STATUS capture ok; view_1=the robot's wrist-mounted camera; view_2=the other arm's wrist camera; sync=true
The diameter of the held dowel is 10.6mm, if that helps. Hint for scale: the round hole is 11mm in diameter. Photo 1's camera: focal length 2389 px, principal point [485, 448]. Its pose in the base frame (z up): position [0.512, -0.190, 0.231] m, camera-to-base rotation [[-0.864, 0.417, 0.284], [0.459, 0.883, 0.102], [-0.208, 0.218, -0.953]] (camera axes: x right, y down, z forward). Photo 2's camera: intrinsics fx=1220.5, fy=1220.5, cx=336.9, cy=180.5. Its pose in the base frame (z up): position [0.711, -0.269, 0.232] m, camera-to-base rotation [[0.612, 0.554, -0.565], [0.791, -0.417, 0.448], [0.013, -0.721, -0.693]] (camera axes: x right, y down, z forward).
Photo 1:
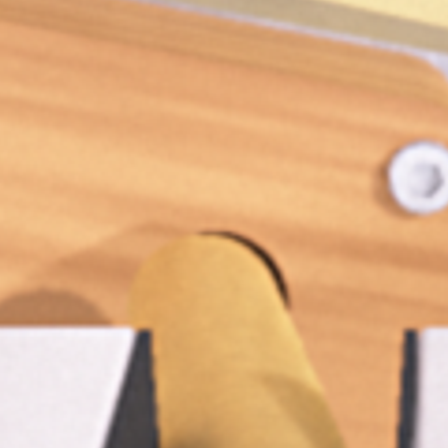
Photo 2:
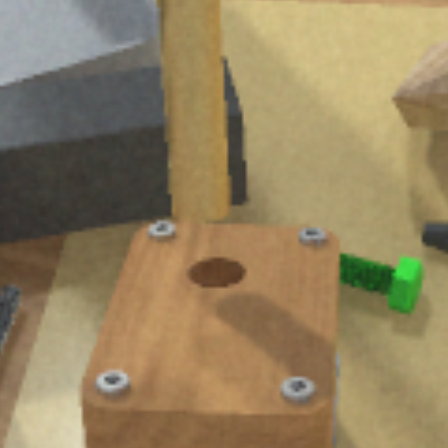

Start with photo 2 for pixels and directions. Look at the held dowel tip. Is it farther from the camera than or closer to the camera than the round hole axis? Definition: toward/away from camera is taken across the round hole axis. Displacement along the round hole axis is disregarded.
closer
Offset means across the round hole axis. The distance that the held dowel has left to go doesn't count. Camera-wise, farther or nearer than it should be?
Nearer
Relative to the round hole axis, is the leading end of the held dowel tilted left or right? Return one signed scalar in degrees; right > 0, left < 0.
+2
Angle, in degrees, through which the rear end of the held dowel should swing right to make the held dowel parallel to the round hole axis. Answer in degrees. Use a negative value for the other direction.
+2
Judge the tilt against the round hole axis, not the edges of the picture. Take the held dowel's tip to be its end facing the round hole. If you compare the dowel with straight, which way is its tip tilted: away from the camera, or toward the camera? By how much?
Toward the camera, 5 degrees
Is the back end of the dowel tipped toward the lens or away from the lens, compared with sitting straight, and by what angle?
Away from the lens, 5°
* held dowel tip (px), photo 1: [203, 308]
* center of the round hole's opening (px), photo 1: [216, 301]
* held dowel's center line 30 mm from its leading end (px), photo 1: [232, 411]
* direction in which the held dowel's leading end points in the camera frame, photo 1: [-0.17, -0.26, 0.95]
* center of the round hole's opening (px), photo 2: [216, 272]
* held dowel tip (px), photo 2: [201, 211]
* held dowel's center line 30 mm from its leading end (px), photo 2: [191, 53]
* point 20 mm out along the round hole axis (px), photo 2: [214, 177]
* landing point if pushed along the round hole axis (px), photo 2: [203, 275]
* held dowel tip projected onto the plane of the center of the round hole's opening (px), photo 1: [208, 268]
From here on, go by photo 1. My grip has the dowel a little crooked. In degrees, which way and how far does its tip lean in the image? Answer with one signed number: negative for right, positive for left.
5°
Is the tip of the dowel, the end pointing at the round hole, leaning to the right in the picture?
No
